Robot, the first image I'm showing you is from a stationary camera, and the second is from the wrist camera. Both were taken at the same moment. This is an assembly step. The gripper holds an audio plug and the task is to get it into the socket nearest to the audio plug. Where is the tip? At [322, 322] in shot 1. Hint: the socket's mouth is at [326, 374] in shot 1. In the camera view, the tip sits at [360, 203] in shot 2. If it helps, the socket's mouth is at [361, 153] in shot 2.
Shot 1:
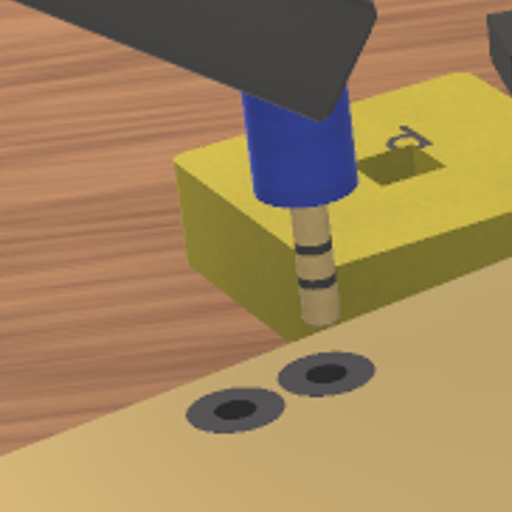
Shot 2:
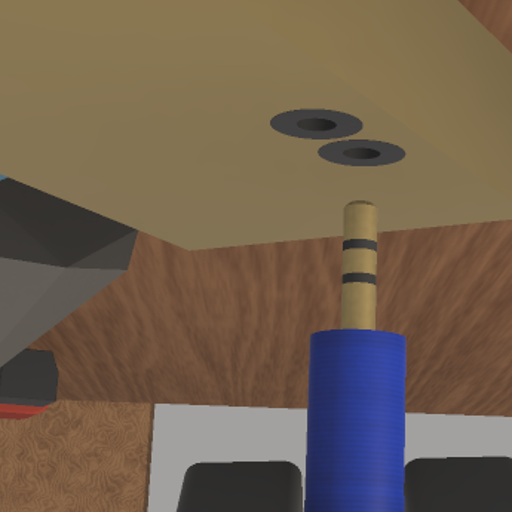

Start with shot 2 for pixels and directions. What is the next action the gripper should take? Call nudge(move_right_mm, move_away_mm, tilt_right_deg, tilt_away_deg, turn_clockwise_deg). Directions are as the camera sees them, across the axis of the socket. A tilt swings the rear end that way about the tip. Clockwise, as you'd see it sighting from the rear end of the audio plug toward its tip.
nudge(0.0, -0.2, 0, 0, 0)
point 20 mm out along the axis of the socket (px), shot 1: [303, 181]
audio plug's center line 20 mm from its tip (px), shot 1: [298, 126]
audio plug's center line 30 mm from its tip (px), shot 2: [354, 501]
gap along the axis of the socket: 5 mm
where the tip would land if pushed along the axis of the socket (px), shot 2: [361, 153]
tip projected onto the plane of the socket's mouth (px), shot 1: [328, 373]
